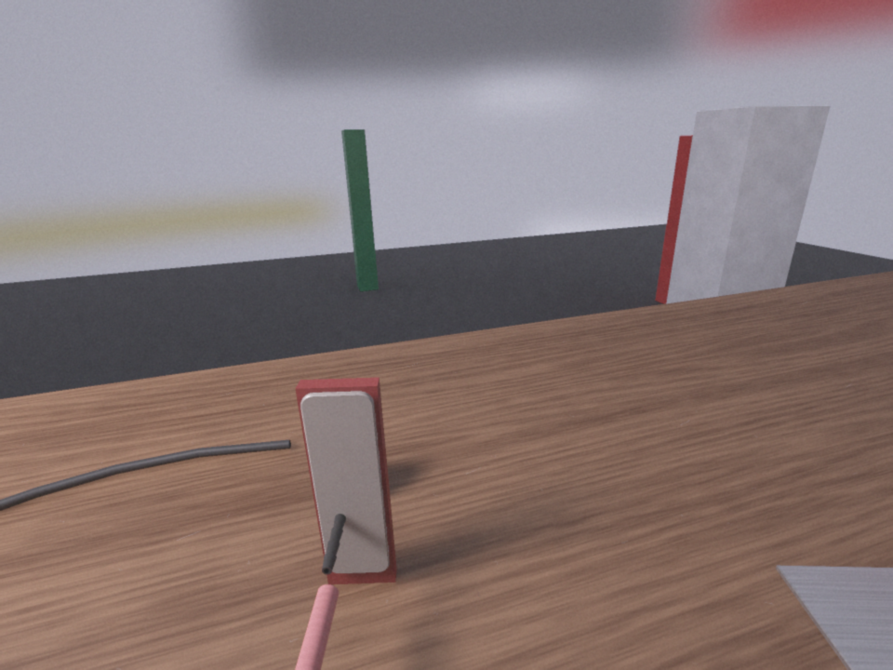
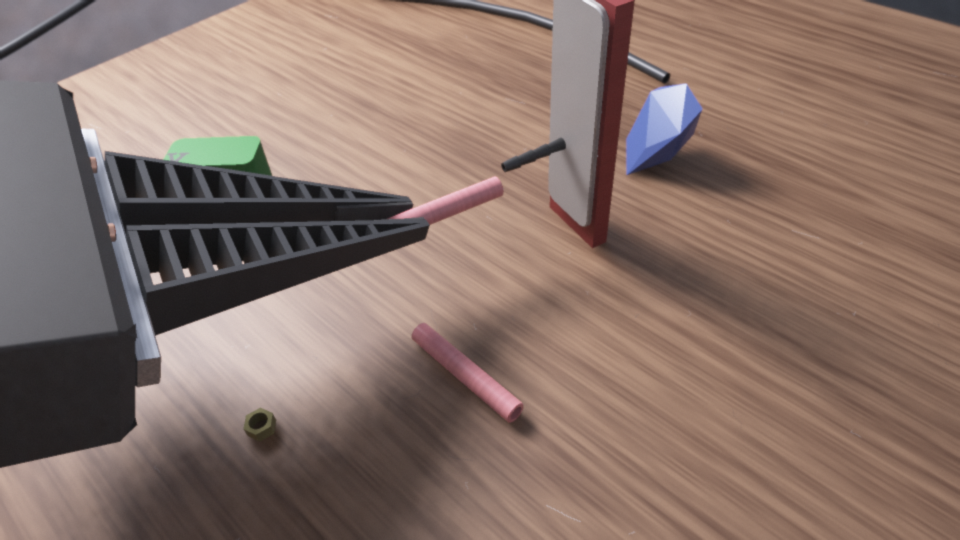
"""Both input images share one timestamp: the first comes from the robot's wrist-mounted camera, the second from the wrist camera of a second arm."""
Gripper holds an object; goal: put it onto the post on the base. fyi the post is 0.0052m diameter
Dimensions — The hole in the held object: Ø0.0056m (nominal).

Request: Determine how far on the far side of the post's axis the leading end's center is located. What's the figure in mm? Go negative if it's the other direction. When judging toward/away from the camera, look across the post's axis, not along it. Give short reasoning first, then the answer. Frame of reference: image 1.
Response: Image 1: leading end at (328, 591), post at (326, 571)
Image 2: leading end at (498, 186), post at (503, 167)
Let g be the gap along the axis, d the offset away from image 1's camera, and s the offset to the right in image 1
s ≈ 2.7 mm
In image 1 it looks 7.0 mm out along the axis: 0.76 g + 0.65 d - 0.01 s = 7.0
In image 2 it looks 6.2 mm across the axis (down is positive): 0.51 d + 0.86 s = 6.2
Solving: g = 2.7 mm, d = 7.6 mm
Final answer: 7.6
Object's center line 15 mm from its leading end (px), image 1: (319, 627)
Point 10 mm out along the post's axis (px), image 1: (321, 593)
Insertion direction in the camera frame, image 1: [-0.02, -0.38, 0.93]
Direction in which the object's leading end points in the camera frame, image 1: [0.00, -0.37, 0.93]
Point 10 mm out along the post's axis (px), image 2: (482, 176)
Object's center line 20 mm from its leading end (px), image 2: (455, 203)
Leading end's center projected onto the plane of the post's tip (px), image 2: (504, 183)
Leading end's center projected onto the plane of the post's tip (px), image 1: (330, 585)
